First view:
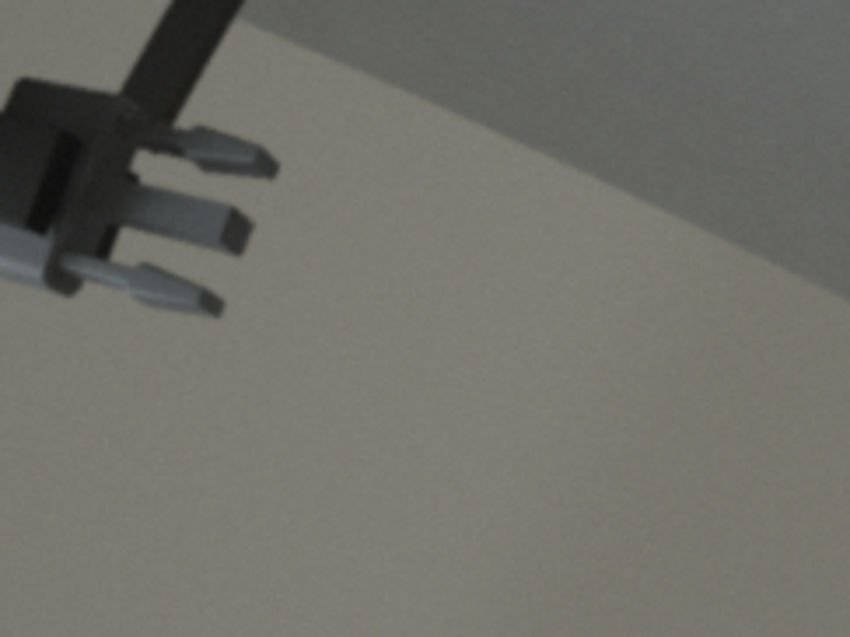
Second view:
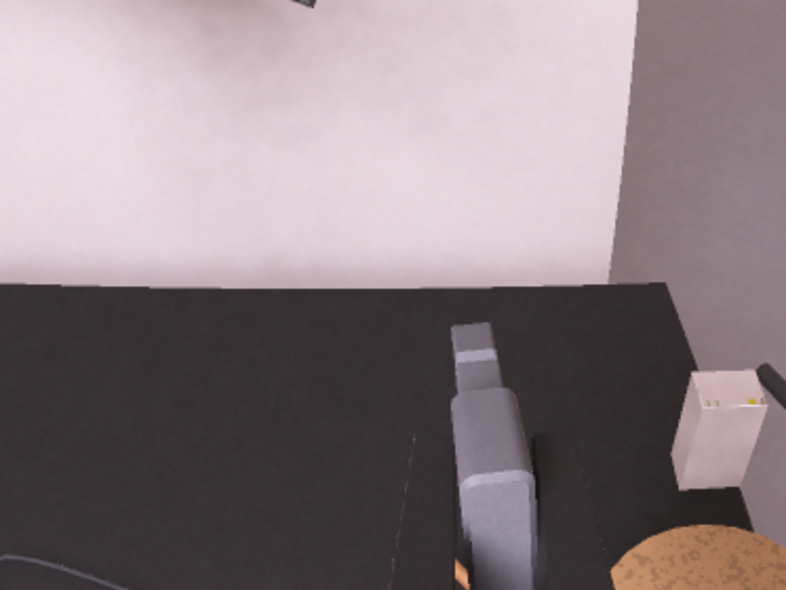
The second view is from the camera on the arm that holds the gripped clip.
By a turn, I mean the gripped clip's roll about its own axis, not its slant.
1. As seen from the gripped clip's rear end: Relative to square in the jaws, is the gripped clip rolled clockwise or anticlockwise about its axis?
Anticlockwise
